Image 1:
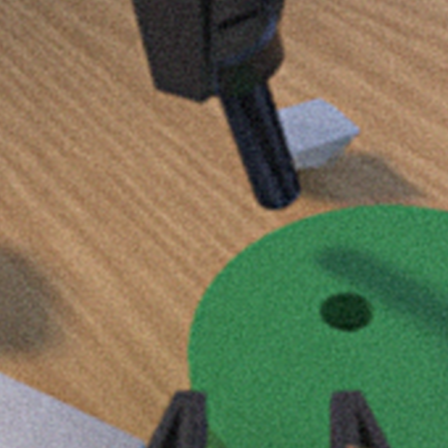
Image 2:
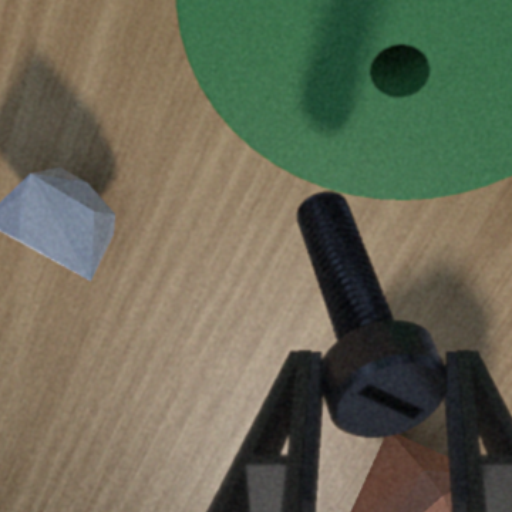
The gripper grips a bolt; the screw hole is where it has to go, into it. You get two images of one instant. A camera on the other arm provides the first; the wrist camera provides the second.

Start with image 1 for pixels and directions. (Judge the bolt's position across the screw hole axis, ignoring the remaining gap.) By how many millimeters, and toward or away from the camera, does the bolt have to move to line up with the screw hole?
18 mm toward the camera.

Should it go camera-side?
Yes.

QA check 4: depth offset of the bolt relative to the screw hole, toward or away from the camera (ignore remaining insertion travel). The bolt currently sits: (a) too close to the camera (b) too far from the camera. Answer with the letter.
b

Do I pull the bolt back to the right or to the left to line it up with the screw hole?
right

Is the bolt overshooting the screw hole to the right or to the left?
left

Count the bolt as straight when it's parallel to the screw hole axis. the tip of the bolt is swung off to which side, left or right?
right

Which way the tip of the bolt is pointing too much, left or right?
It points too much to the right.

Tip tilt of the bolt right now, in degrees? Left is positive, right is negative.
-12°

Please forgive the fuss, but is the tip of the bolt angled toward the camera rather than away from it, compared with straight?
No
